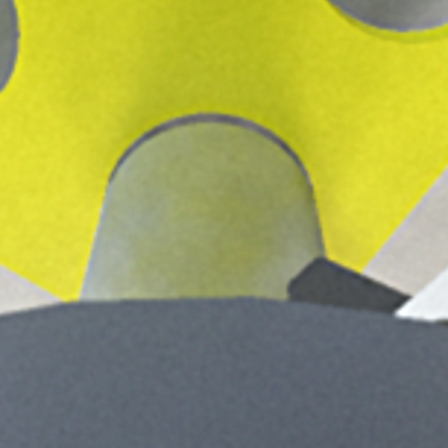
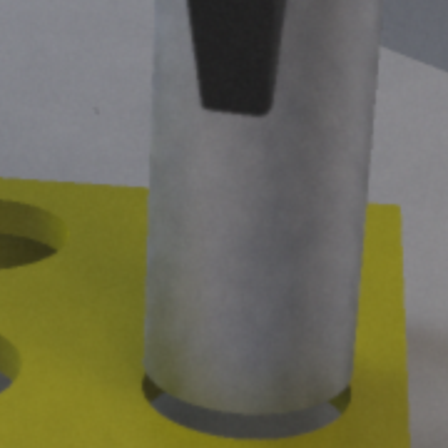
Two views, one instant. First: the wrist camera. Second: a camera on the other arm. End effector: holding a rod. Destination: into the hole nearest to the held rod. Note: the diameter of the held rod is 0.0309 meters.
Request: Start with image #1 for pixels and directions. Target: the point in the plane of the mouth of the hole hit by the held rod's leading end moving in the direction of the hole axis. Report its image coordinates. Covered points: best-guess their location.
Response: (210, 215)

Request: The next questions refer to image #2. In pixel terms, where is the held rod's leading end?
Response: (248, 363)

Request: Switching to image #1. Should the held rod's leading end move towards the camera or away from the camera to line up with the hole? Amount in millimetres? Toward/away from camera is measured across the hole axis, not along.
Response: 0 mm

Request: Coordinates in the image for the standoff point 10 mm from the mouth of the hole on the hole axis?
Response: (209, 244)

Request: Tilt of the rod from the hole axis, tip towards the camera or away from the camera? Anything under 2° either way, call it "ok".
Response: ok

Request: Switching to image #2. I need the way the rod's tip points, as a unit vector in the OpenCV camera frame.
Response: [-0.05, 0.90, 0.42]

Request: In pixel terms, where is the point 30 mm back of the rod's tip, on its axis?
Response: (259, 173)

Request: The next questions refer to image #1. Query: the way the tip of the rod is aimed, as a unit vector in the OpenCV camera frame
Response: [-0.02, -0.46, 0.89]

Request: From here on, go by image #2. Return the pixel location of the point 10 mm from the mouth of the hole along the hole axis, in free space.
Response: (250, 327)

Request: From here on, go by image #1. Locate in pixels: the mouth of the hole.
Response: (210, 215)

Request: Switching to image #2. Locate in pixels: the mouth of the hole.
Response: (246, 387)

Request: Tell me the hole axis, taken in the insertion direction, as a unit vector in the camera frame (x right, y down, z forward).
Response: [-0.05, 0.90, 0.42]

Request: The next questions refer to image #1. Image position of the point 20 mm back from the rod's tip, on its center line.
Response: (208, 291)

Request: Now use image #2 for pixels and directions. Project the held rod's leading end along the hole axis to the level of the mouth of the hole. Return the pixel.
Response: (246, 387)

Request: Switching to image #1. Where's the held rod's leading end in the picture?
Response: (210, 226)
